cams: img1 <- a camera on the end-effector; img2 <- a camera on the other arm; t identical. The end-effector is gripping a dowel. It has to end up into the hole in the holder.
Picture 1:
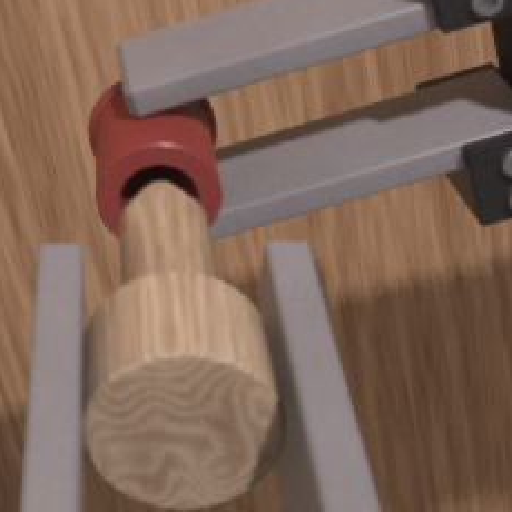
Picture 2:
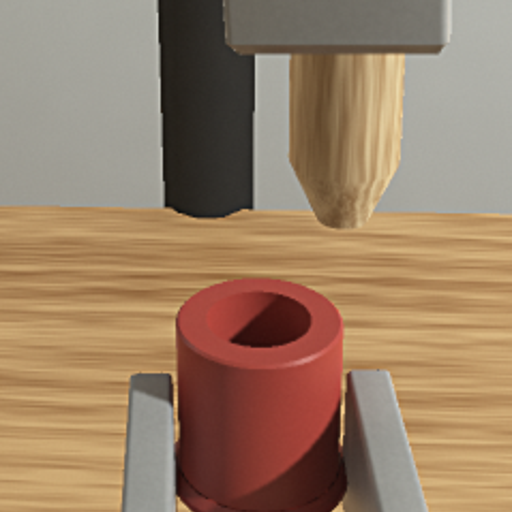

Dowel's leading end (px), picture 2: (342, 218)
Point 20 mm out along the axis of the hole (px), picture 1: (165, 267)

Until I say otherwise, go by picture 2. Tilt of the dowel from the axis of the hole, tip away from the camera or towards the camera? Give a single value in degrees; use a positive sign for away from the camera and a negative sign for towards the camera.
0
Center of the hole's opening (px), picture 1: (159, 199)
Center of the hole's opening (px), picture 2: (259, 318)
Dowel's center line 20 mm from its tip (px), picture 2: (346, 70)

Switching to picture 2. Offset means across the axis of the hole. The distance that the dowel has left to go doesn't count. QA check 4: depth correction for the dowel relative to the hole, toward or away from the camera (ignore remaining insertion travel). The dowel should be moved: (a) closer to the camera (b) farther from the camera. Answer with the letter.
b

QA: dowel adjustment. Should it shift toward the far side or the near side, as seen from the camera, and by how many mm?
Far side, 1 mm
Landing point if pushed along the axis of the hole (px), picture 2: (338, 325)

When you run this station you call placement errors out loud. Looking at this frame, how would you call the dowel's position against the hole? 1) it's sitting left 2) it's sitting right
2

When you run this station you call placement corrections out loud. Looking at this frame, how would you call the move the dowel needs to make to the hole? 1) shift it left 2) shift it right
1
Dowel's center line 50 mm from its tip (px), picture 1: (183, 428)
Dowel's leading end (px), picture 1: (160, 197)
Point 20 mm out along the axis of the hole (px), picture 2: (259, 184)
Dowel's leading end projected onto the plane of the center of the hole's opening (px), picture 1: (155, 147)
